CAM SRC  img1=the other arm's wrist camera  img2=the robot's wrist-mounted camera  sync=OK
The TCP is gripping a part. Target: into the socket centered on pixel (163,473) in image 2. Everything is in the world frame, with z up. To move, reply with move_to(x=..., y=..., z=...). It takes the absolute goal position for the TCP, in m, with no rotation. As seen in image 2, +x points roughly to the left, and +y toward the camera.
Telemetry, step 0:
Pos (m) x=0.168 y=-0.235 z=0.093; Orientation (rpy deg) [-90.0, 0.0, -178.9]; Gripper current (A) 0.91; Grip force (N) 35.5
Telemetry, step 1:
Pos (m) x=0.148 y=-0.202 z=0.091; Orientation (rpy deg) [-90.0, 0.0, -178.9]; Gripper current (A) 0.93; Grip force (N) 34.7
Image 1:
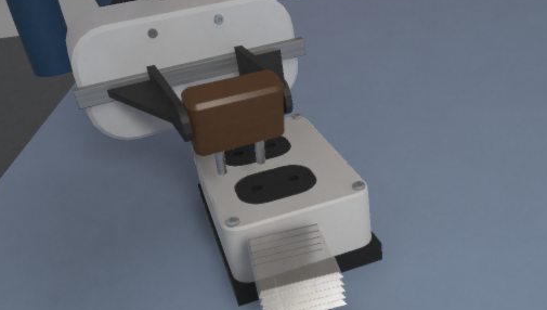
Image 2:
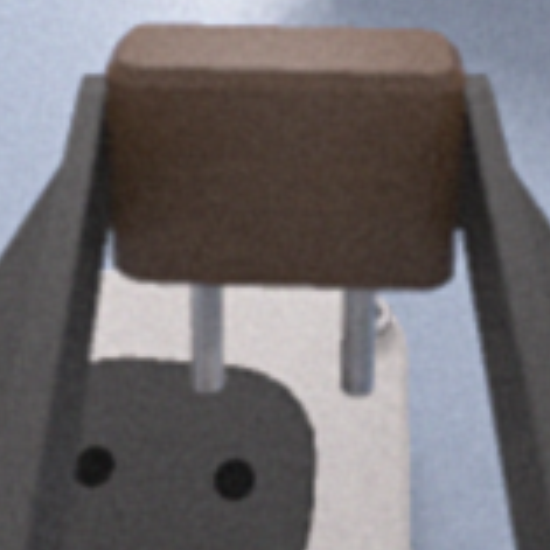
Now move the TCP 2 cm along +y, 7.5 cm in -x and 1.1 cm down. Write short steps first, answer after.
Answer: Now at x=0.148 y=-0.202 z=0.091
Move by x=-0.075 y=0.020 z=-0.011
x: 0.148 - 0.075 = 0.073
y: -0.202 + 0.020 = -0.182
z: 0.091 - 0.011 = 0.080
Answer: move_to(x=0.073, y=-0.182, z=0.080)

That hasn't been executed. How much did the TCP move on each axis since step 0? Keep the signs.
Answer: x=-0.020 y=0.033 z=-0.002

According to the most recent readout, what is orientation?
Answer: [-90.0, 0.0, -178.9]
